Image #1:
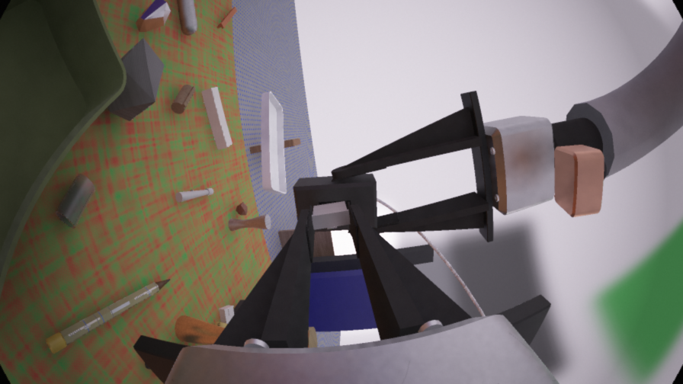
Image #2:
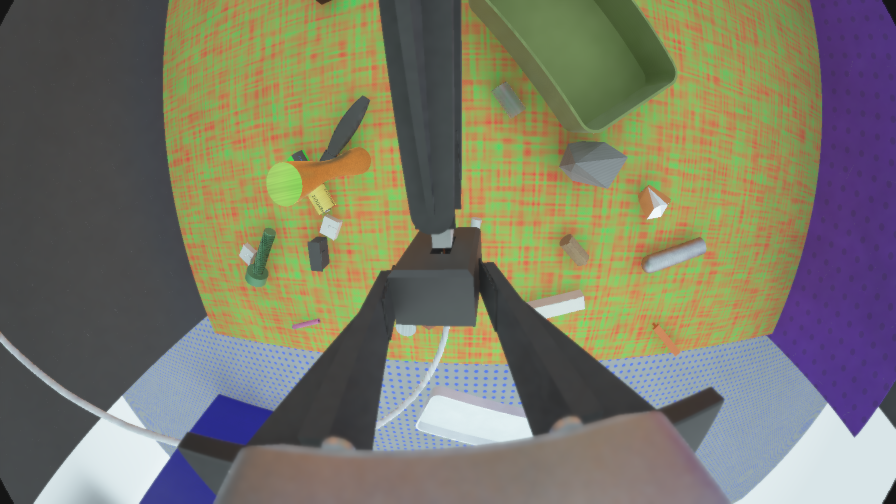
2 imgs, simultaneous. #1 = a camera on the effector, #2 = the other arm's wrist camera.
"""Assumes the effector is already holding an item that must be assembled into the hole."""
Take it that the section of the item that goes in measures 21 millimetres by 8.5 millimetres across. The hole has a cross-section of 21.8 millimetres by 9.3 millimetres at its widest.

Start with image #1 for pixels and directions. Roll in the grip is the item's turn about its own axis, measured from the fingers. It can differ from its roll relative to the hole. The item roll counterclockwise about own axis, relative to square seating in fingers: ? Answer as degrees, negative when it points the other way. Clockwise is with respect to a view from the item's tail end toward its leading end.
+4
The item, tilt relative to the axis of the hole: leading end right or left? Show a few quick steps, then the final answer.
Leading end at (330, 209)
10 mm back along its center line: (330, 214)
If it were straight, that would be at (329, 215)
The difference has a component of 1.4 px right
At about 1.57 px/mm, that's 1.4 / 1.57 = 0.9 mm
Its tail end leans asin(0.9 / 10) = 5° that way, so its leading end points left
Answer: left
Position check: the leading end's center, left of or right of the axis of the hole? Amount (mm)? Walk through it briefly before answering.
Leading end at (330, 209), hole at (335, 207)
Gap along the axis ≈ 2.1 mm
Pushed straight in, it lands at (330, 208)
Its miss has a component of 4.8 px left
Scale that way ≈ 1.46 px/mm
Offset = 4.8 / 1.46 = 3.3 mm
Answer: left, 3.3 mm
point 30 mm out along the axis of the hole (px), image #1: (332, 227)
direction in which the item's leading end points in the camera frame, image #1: [-0.08, -0.27, 0.96]
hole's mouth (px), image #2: (443, 244)
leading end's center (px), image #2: (444, 238)
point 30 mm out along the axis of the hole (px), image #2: (437, 182)
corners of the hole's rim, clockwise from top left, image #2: (438, 237), (456, 236), (450, 253), (429, 254)
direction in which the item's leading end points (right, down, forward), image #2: [0.06, 0.88, 0.48]
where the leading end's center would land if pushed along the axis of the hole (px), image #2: (444, 242)
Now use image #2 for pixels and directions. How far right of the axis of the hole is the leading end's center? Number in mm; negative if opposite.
+0.5
